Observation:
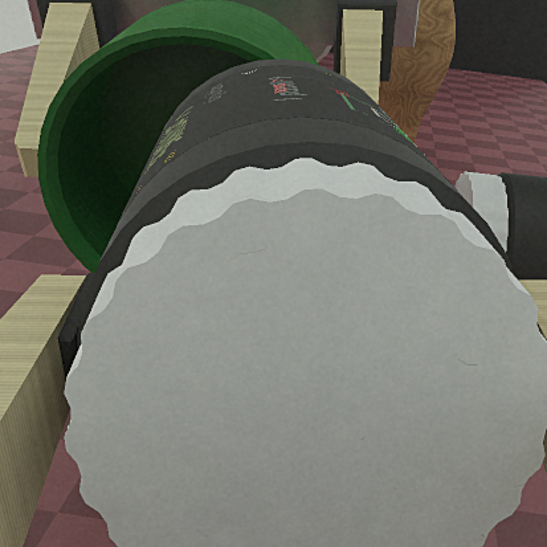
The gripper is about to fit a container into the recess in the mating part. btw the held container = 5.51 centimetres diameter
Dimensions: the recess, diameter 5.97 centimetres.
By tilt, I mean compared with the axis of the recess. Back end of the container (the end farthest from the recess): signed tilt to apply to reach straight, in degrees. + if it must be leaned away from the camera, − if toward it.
5.5°
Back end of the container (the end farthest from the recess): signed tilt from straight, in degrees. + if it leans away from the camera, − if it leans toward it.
-5.5°
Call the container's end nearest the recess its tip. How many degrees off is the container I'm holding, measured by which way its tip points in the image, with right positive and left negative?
-3.1°
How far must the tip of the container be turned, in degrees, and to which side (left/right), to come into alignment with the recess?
3.1 degrees, right
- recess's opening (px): [191, 182]
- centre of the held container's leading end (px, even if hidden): [279, 186]
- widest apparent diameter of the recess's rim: 273 px
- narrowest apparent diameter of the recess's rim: 248 px
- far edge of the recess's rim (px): [166, 295]
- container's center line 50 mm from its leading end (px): [293, 272]
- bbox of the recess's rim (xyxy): [55, 47, 324, 298]
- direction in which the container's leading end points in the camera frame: [-0.11, -0.35, 0.93]
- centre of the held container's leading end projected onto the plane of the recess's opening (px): [280, 181]
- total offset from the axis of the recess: 19.8 mm
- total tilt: 6.3°
